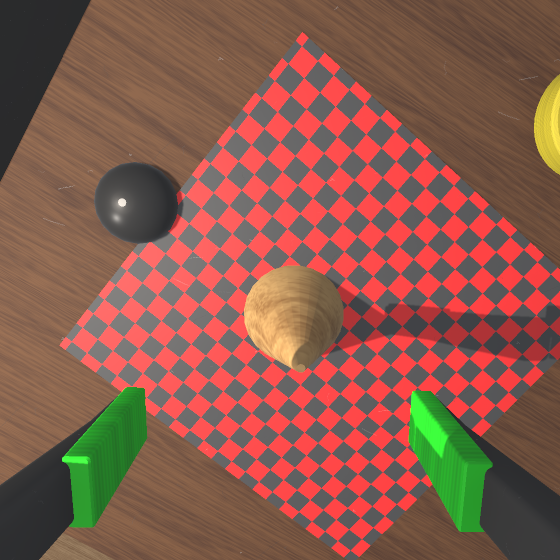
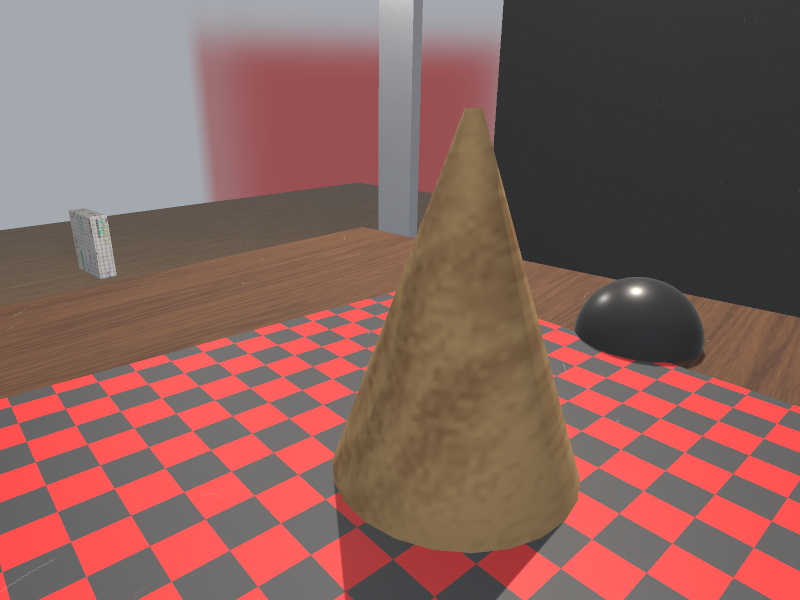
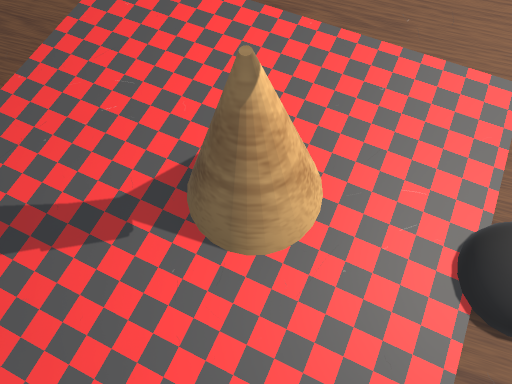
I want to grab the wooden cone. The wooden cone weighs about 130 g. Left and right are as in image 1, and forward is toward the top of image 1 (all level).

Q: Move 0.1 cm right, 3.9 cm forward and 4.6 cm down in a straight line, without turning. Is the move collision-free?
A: Yes.
